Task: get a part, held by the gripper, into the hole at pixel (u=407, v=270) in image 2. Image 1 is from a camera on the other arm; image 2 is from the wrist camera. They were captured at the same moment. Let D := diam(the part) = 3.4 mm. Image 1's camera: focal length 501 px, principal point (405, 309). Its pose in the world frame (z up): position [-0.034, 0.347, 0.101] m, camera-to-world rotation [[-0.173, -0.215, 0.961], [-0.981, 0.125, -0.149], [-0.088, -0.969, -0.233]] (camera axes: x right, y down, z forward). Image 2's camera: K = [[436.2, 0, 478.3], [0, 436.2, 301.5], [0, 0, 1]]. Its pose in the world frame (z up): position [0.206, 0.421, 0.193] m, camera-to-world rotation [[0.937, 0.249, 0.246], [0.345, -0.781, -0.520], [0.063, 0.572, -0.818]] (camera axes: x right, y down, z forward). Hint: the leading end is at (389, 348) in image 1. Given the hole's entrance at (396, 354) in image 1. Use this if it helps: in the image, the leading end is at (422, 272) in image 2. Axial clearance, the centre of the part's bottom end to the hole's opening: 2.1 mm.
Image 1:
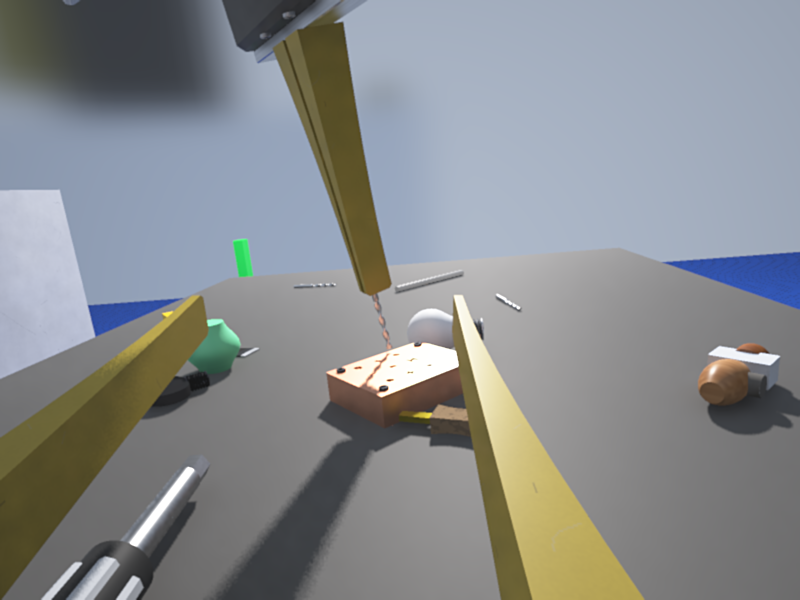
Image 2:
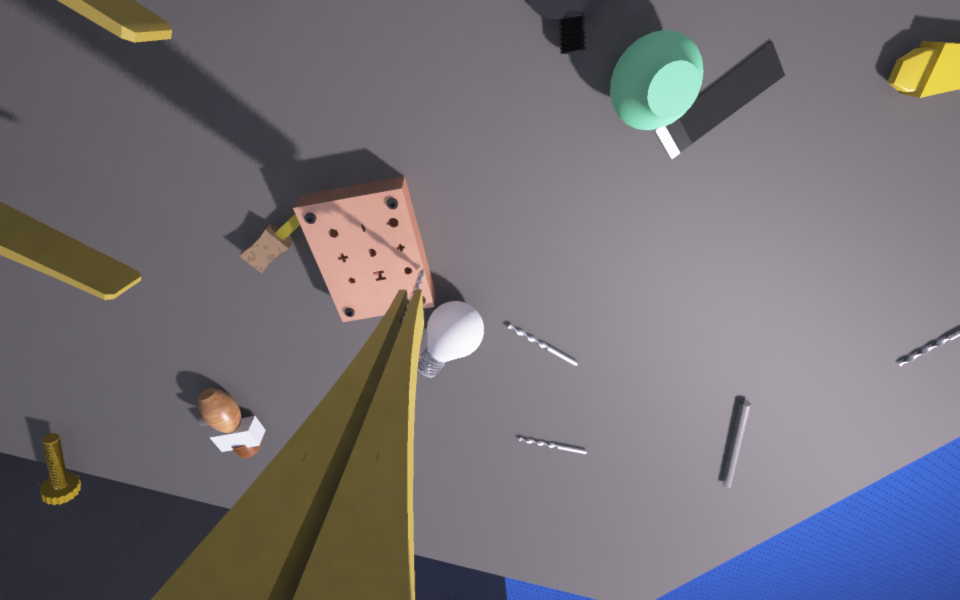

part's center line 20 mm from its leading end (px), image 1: (380, 315)
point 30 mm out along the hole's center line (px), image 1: (390, 300)
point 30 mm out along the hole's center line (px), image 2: (402, 308)
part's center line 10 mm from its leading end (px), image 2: (419, 280)
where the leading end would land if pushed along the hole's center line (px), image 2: (422, 270)
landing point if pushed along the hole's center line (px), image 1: (389, 351)

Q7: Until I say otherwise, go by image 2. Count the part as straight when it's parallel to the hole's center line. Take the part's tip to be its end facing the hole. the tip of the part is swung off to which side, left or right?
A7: right

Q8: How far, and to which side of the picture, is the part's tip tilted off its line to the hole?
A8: 6° to the right

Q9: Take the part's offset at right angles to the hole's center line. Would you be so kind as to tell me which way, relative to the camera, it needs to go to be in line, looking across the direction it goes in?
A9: Away from the camera

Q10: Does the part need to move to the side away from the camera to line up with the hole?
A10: Yes

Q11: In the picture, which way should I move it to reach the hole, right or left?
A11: left

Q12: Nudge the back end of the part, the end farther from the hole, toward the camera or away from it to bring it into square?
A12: Away from it

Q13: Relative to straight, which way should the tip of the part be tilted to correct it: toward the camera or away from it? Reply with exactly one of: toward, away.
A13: toward
